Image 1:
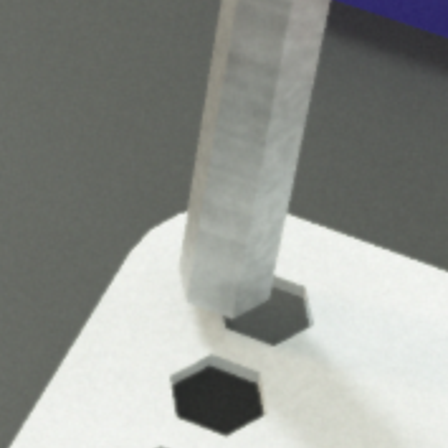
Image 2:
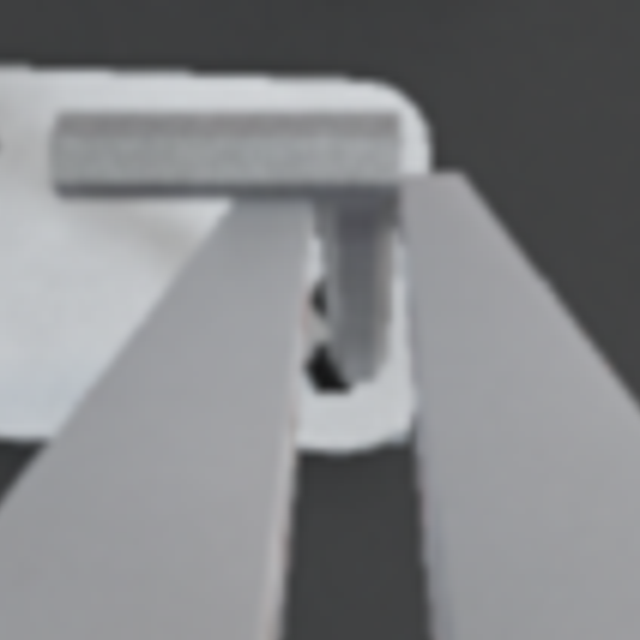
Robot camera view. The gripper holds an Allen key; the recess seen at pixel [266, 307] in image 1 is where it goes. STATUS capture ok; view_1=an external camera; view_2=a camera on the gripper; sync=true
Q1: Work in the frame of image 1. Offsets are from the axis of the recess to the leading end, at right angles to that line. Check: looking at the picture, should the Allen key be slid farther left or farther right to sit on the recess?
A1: Farther right

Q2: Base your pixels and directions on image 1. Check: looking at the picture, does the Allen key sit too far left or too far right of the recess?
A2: Too far left

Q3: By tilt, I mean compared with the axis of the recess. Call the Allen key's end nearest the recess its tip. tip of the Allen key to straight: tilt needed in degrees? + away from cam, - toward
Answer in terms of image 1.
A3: +2°

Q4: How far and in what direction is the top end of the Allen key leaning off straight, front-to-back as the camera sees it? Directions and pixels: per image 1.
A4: 2° away from the camera
